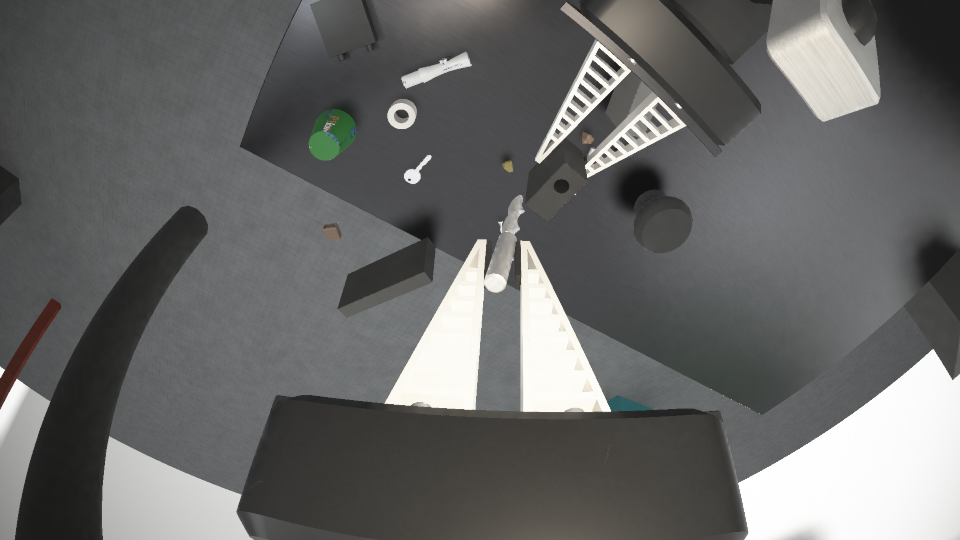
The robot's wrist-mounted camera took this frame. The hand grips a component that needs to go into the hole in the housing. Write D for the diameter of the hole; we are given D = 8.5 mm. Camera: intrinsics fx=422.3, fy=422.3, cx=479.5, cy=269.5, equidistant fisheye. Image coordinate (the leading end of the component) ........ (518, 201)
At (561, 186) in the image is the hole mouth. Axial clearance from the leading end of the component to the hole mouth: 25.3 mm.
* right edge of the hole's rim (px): (569, 186)
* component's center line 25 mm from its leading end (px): (512, 223)
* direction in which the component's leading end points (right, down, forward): [0.19, -0.52, 0.83]
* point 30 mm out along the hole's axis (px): (562, 212)
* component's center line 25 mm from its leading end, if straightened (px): (514, 227)
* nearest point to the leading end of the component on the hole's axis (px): (562, 207)
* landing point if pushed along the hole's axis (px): (522, 180)
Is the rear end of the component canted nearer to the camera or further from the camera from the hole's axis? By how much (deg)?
4.1 degrees nearer
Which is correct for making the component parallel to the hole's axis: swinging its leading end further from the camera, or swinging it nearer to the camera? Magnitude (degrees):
4.1 degrees nearer
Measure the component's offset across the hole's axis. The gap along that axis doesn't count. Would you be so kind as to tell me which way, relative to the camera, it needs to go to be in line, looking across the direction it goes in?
Away from the camera
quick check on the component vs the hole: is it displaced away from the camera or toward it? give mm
toward the camera, 2 mm
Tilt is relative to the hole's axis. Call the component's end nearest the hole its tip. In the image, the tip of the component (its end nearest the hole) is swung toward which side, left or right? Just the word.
right
